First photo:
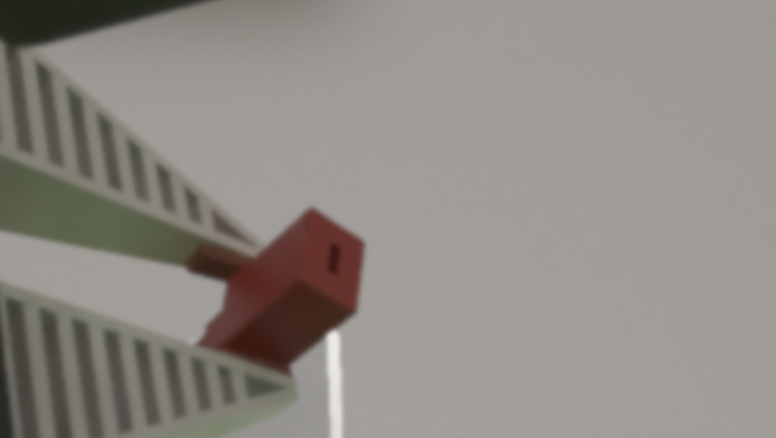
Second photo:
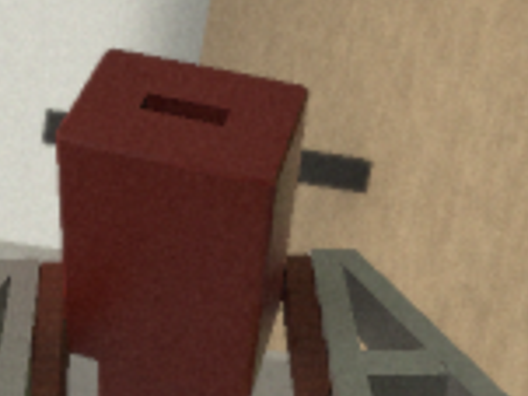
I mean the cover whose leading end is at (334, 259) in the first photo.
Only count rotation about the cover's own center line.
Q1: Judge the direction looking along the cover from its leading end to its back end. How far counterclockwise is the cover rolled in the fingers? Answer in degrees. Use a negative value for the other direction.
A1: -19
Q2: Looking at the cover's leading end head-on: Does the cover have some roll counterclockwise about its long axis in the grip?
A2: No
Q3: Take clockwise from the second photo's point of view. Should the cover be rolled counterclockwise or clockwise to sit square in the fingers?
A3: Counterclockwise
